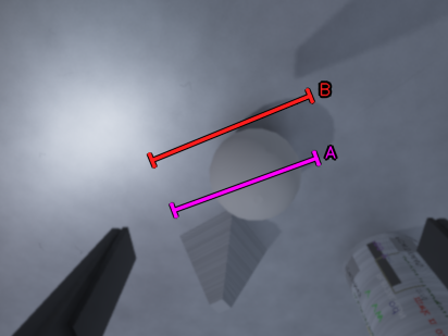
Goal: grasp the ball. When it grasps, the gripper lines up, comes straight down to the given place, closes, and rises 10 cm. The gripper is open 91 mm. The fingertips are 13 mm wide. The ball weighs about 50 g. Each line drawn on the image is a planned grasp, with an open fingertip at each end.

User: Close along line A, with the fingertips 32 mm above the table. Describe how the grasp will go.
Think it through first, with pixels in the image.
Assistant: Open fingertips: [173, 210] and [316, 158]
Way in: clear.
The fingers overlap it by 22 mm from their tips.
Width at the pads: 52 mm
Once gripped, the pads press on it about 10° from head-on.
Weight: about 50 g
Center of mass: [254, 174], 1 mm horizontally from the middle of where it's gripped
The pads can hold that.
Answer: It's held firmly, and lifts cleanly.
